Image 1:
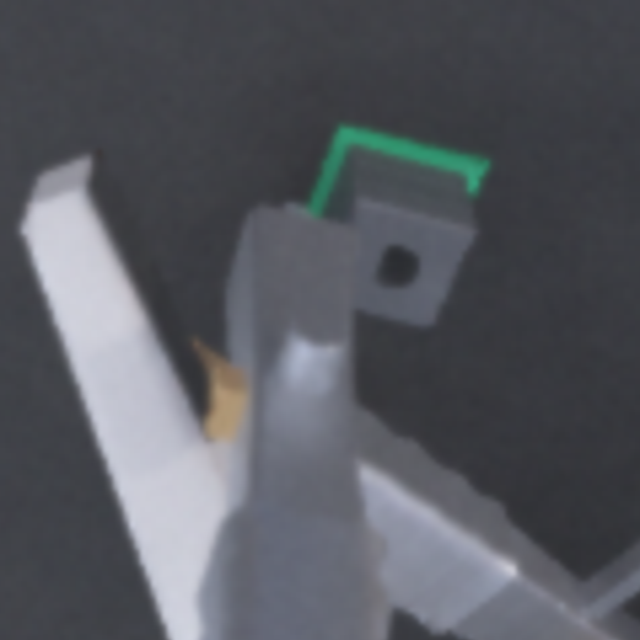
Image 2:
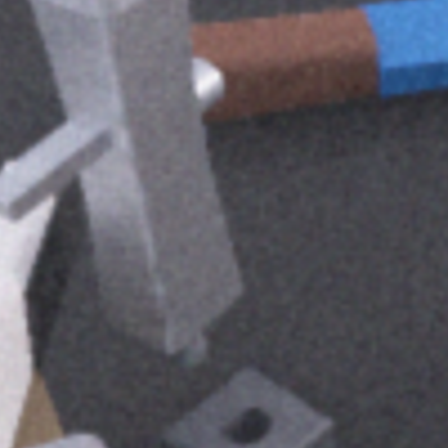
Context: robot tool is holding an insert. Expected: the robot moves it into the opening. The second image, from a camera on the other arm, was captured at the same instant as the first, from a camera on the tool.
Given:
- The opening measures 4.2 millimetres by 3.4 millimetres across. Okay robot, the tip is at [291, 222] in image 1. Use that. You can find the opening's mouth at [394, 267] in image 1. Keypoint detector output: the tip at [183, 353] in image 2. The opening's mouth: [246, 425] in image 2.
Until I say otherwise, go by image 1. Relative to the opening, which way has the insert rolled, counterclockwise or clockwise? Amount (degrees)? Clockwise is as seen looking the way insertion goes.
Can't tell exactly from this view: probably between 21° clockwise and 9° counterclockwise. A closer look or another angle would help.
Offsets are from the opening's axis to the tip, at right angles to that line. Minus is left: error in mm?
-7.7 mm
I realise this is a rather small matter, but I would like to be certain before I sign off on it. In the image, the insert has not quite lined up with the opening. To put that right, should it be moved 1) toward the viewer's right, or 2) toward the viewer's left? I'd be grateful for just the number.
1
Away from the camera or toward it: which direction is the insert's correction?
Away from the camera.
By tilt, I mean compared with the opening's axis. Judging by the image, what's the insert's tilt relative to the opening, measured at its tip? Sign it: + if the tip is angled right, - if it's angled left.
2°
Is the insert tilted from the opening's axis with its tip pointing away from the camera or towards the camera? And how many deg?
Towards, 1°
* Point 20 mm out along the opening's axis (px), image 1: [415, 424]
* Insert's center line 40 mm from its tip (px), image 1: [290, 579]
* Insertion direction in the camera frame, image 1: [-0.04, -0.69, 0.73]
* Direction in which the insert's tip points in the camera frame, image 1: [-0.01, -0.70, 0.72]
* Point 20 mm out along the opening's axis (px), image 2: [224, 243]
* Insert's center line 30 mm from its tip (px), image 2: [125, 70]
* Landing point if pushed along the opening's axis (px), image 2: [184, 359]
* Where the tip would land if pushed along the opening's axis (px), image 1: [290, 217]
